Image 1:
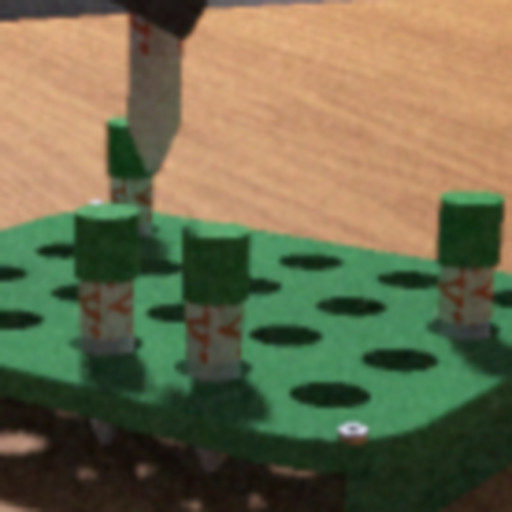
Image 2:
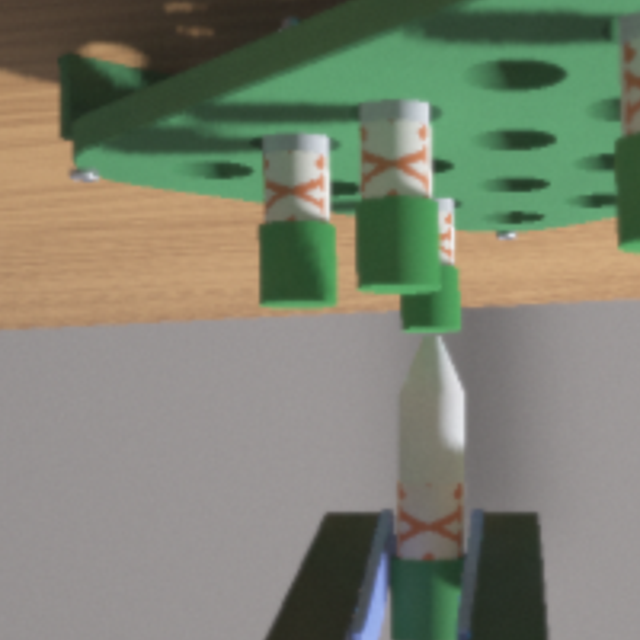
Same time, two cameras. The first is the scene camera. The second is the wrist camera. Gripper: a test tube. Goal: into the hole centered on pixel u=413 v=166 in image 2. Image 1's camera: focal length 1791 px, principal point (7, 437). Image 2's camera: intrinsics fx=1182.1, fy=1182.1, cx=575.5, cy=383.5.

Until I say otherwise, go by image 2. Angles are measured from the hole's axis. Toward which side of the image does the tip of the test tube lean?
Right
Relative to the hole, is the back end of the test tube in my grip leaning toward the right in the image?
No
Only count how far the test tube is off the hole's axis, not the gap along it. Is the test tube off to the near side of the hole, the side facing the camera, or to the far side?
near
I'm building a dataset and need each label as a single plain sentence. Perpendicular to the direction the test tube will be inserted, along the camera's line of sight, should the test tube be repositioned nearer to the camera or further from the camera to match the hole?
It should be repositioned further from the camera.
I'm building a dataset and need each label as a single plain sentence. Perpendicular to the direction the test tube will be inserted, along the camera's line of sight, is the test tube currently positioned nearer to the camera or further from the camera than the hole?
It is positioned nearer to the camera.
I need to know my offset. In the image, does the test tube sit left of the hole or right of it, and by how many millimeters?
Right of it, 2 mm
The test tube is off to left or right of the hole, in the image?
Right
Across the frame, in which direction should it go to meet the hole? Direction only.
left
